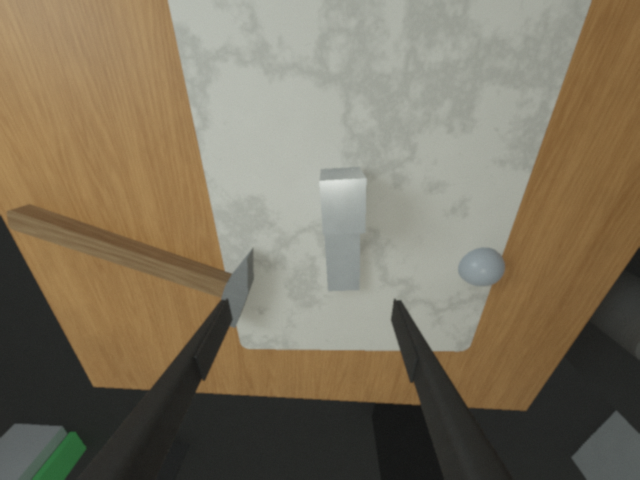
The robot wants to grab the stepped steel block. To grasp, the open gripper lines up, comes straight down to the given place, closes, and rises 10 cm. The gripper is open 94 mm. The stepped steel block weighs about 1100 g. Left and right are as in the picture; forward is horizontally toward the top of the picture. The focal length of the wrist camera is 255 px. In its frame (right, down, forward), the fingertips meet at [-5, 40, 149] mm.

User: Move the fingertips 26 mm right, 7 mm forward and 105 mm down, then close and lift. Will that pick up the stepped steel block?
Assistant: Yes
